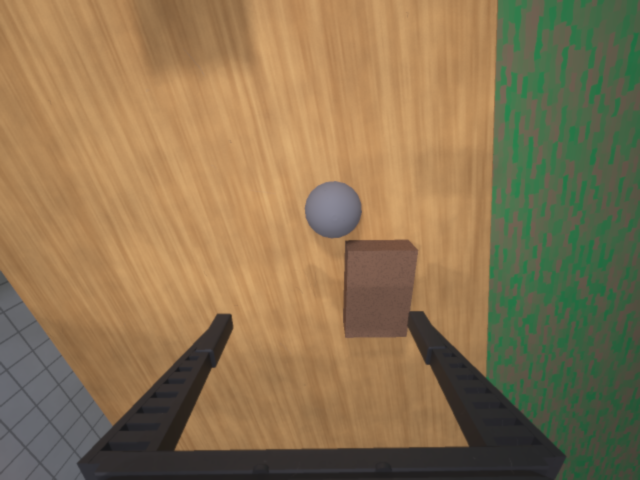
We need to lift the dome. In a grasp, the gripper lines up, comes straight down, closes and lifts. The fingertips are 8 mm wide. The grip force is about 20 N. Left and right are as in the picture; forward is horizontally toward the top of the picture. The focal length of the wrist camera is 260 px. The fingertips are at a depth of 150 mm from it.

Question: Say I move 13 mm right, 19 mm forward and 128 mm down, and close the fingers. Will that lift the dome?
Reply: Yes.
